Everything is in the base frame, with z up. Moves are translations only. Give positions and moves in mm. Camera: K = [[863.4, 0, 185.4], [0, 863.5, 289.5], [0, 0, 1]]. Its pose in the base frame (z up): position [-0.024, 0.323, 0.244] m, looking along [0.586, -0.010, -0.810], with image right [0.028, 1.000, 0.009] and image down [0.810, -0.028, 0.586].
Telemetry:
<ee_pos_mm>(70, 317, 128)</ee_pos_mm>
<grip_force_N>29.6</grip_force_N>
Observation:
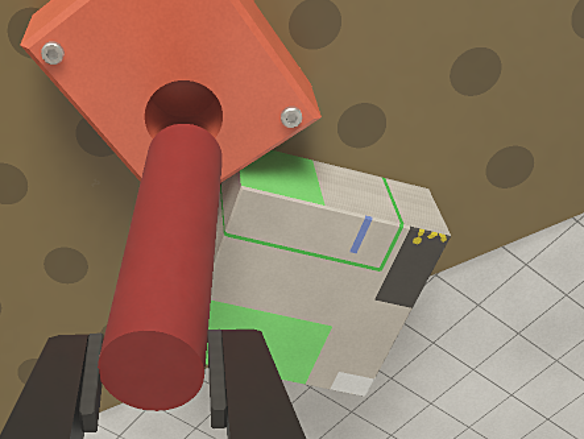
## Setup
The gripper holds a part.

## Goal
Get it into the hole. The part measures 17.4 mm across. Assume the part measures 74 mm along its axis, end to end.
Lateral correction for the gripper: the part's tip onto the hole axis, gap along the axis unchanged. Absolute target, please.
(67, 317, 128)
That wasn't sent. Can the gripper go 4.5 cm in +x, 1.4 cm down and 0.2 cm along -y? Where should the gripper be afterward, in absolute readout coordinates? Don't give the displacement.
(115, 315, 114)
